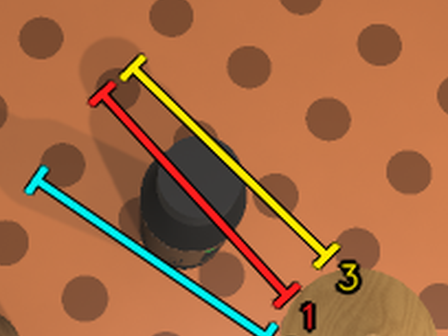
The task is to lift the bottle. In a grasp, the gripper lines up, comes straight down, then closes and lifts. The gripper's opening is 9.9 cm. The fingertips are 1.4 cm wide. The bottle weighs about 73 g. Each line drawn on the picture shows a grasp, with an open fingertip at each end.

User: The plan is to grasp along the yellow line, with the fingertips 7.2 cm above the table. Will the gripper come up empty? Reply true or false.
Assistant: true
